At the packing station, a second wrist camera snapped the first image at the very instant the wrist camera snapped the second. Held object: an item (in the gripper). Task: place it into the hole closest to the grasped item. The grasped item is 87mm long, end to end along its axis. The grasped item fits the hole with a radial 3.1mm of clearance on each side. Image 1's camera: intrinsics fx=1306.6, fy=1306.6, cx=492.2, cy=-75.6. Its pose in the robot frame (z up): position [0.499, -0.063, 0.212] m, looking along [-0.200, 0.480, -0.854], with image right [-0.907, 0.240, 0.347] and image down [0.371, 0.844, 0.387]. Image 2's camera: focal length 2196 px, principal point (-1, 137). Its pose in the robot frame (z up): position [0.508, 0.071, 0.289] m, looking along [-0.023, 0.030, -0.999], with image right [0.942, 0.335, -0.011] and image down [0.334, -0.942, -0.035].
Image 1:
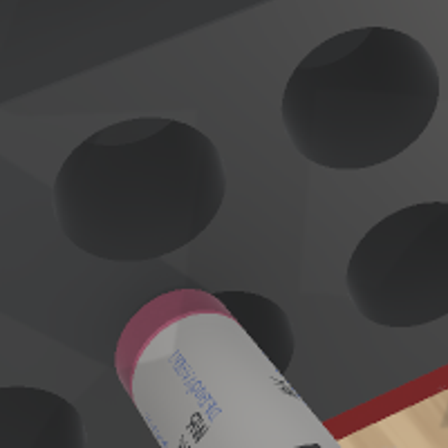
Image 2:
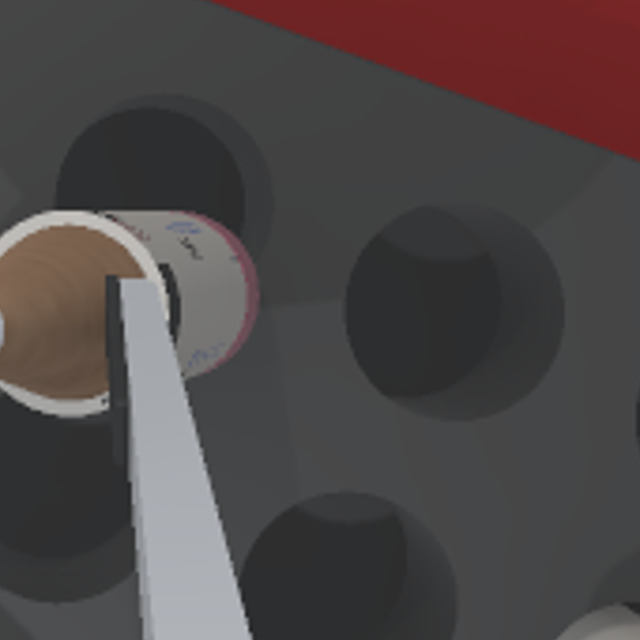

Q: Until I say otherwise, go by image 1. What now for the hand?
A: Tilt the item's rear end 13 deg to the left and 8 deg further from the camera, pivoting on its leading end. Shift the item 5.9 mm to the right and 7.7 mm further from the camera. Then push it straight in.
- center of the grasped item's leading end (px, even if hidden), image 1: (172, 342)
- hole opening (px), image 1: (218, 355)
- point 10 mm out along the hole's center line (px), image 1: (229, 401)
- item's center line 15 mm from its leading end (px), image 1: (209, 393)
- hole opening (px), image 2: (164, 202)
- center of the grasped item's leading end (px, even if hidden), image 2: (178, 293)
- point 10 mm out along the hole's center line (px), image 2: (170, 202)
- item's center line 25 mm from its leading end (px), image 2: (127, 302)
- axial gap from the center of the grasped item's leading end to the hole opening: 3.1 mm
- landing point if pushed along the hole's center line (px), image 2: (176, 292)
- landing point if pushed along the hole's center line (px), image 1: (169, 328)
